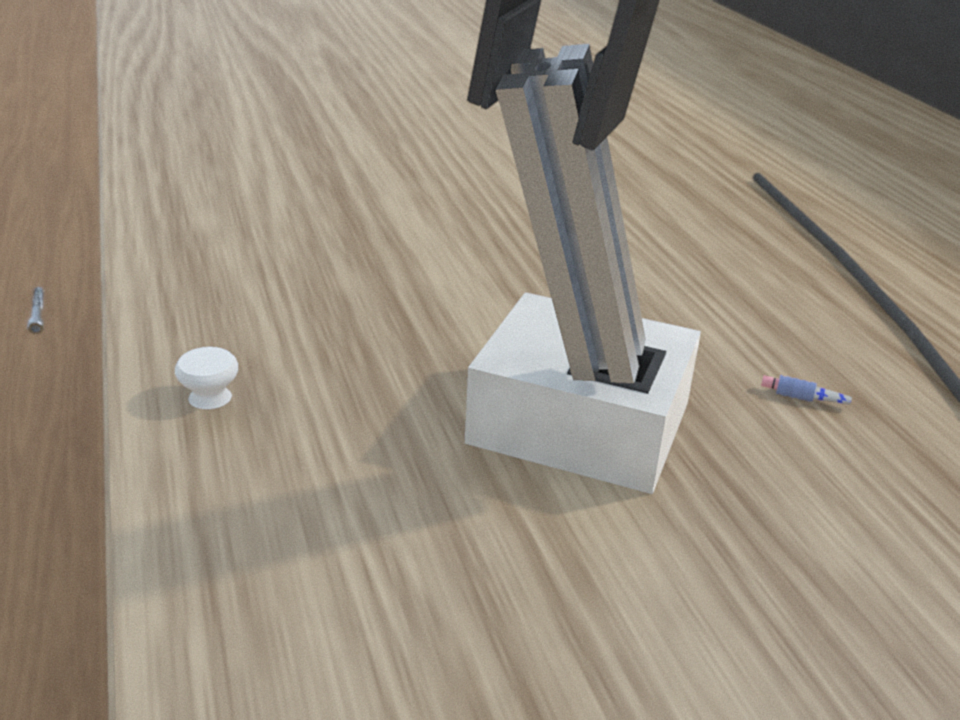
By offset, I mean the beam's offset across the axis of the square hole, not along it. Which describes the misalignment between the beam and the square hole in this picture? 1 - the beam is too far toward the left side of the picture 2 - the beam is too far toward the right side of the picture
1

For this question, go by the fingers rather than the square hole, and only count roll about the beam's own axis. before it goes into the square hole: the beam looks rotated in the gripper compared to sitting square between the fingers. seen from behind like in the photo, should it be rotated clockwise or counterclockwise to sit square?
clockwise

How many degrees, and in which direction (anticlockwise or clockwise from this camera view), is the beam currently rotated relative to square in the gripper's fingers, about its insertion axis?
11°, anticlockwise

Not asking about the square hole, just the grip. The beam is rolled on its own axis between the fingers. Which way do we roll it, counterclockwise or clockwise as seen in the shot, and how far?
Clockwise, 11°

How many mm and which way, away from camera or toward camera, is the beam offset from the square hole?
14.1 mm toward the camera.

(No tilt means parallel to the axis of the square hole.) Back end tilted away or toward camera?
toward

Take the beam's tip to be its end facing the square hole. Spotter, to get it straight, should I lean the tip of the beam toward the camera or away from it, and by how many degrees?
Toward the camera, 14°

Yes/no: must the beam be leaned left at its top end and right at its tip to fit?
no

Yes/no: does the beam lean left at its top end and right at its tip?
yes

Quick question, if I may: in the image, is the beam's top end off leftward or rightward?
It is off 15° leftward.
